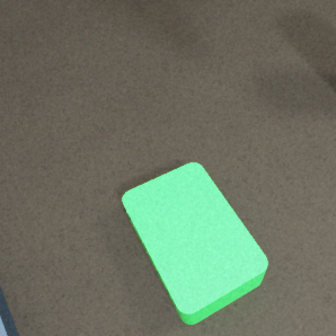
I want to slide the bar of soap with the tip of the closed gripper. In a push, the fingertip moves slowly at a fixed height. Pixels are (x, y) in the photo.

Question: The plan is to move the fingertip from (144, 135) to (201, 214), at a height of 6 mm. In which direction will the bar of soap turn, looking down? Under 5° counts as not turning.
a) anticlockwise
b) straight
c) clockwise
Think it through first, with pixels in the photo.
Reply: In the photo, it goes mostly down.
The center of mass is at (192, 237).
The push's line passes right of the center of mass.
Pushing down, right of the center of mass, turns it clockwise.
Answer: c
